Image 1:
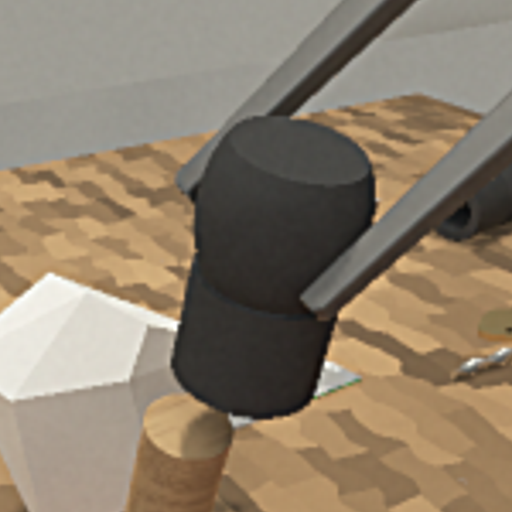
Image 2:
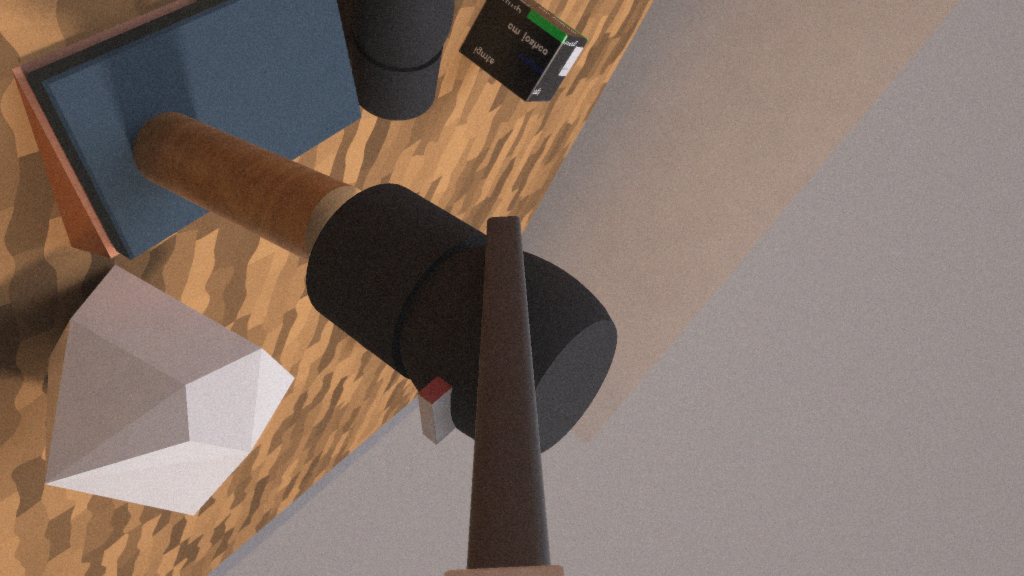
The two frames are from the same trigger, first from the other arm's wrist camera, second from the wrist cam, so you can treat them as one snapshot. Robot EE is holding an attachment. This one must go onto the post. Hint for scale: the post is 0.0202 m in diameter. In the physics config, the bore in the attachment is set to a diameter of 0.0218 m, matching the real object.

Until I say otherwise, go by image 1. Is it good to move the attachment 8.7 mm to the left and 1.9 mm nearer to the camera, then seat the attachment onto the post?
No. Tilt the attachment's rear end 7° nearer to the camera, pivoting on its leading end. Then make that move, and guide it straight on.
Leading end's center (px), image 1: x=243, y=373
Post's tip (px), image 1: x=188, y=426
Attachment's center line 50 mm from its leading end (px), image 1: x=295, y=167
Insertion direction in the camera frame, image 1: [-0.21, 0.75, 0.62]
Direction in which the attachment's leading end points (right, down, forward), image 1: [-0.21, 0.82, 0.53]
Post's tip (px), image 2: x=339, y=228
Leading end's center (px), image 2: x=367, y=252
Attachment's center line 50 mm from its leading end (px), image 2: x=552, y=377
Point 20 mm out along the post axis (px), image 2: x=403, y=257
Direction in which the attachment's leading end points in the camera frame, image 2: [-0.75, -0.47, 0.46]
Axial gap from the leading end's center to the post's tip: 17.4 mm
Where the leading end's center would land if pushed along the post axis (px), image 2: x=310, y=225
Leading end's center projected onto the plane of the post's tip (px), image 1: x=228, y=429
